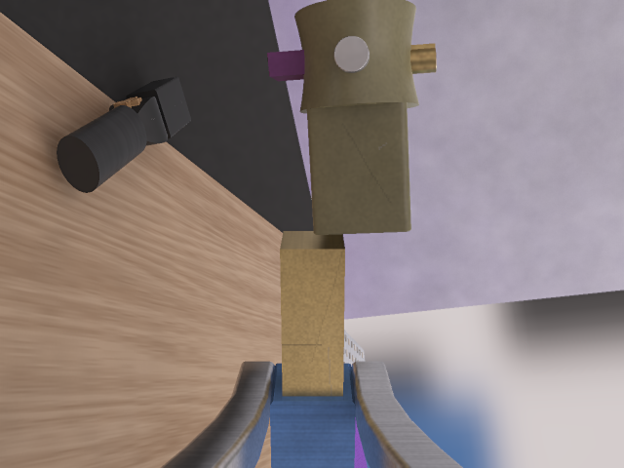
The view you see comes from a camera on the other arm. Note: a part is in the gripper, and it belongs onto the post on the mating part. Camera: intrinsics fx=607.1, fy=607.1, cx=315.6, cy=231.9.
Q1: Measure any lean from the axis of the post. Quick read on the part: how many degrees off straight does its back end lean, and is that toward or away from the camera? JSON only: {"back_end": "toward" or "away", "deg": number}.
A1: {"back_end": "away", "deg": 9}
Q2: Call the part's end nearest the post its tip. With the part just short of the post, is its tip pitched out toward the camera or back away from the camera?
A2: Out toward the camera
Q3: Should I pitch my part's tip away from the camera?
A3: Yes.
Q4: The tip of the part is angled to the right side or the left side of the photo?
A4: It is angled to the right side.
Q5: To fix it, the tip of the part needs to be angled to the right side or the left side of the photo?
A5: It needs to be angled to the left side.
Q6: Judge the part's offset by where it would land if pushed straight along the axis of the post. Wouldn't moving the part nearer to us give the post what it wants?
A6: Yes
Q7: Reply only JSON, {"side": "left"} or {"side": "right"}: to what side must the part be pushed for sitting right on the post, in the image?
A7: {"side": "left"}
